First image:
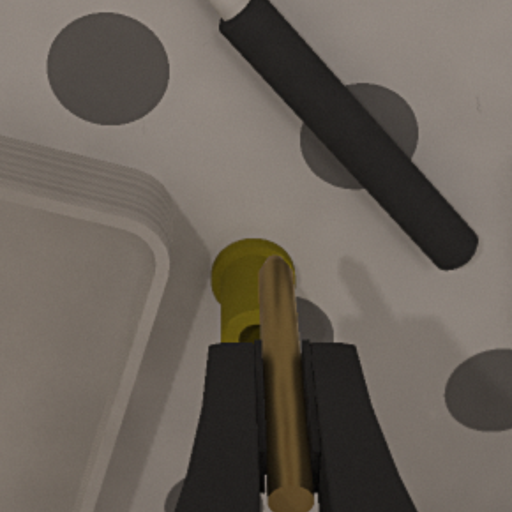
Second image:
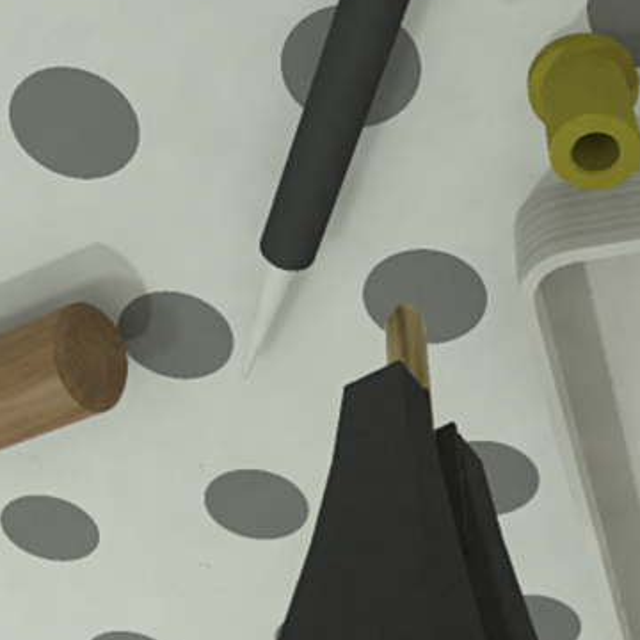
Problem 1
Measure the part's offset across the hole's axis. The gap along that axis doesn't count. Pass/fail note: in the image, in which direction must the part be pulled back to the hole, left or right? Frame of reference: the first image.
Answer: Left

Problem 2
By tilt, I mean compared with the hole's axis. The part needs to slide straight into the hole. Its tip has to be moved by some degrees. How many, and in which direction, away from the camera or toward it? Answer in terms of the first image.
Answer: 6 degrees, away from the camera.

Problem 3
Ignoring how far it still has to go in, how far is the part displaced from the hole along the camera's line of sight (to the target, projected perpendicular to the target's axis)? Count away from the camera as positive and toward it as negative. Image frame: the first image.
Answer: -30.5 mm

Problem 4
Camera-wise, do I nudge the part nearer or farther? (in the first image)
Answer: farther

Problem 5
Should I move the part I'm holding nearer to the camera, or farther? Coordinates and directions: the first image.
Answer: I should move it farther.
